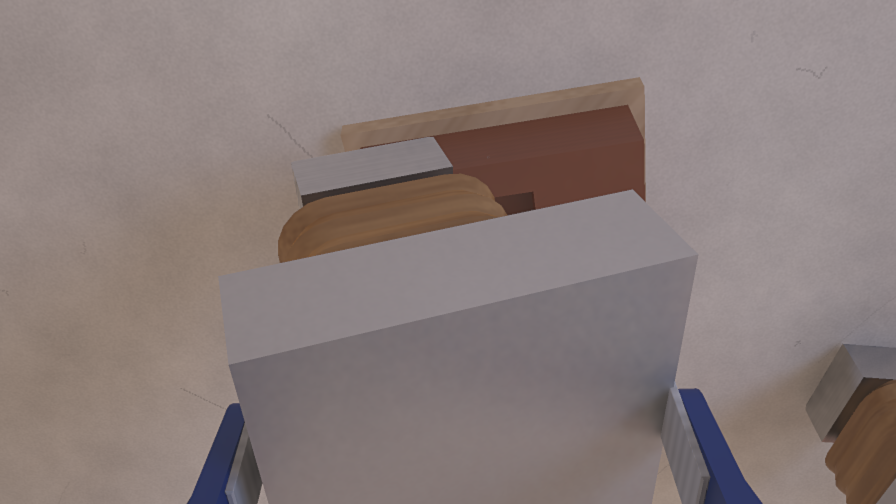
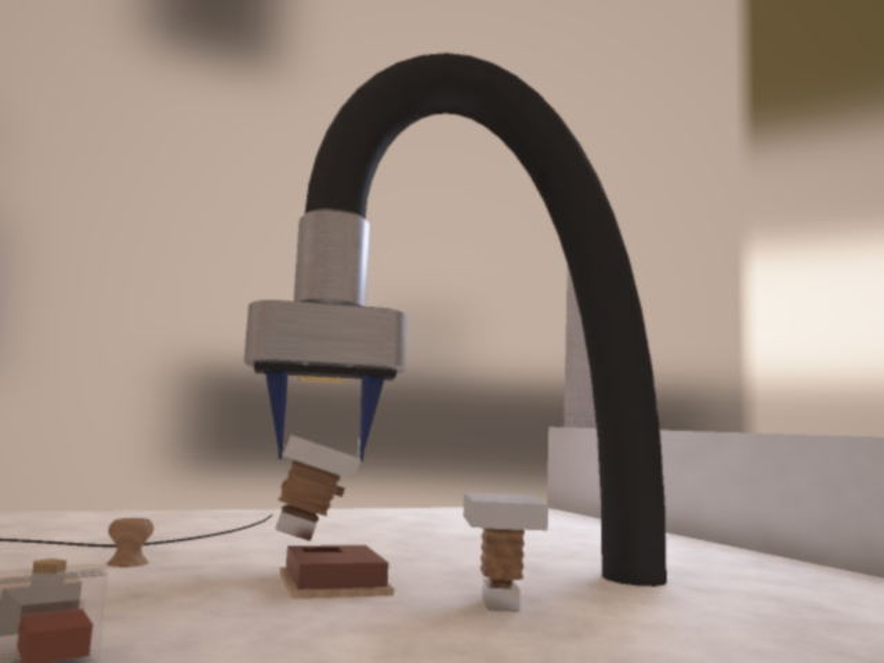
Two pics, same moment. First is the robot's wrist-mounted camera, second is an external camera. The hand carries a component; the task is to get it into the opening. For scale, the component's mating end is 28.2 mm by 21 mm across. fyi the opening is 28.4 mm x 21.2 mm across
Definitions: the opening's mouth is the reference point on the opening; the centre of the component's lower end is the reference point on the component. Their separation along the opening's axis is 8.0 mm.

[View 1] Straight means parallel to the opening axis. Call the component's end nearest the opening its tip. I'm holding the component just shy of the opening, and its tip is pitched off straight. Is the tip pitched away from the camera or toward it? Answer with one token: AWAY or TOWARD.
AWAY

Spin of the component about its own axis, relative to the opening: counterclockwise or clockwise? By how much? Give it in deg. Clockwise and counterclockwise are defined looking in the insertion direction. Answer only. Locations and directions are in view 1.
clockwise, 8°

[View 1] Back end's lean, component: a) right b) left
a

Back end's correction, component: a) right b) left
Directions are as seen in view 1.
b

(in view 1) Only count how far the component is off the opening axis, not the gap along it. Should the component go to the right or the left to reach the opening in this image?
The right

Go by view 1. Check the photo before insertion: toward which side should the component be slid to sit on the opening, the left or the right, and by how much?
The right, 23 mm

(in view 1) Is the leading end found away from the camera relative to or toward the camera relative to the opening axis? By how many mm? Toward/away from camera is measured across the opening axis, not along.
toward, 18 mm
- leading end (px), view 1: (367, 192)
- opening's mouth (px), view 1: (475, 240)
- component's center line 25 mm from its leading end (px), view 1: (398, 260)
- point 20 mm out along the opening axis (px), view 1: (480, 297)
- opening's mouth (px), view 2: (321, 549)
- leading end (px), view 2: (292, 534)
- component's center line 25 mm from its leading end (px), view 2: (304, 502)
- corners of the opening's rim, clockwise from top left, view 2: (300, 547), (338, 547), (343, 552), (304, 552)
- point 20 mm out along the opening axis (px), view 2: (323, 522)
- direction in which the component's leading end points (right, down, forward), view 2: [-0.32, 0.92, -0.21]
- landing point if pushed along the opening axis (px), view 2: (291, 544)
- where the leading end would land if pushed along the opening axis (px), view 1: (369, 172)

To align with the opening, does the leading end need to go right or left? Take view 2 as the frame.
right
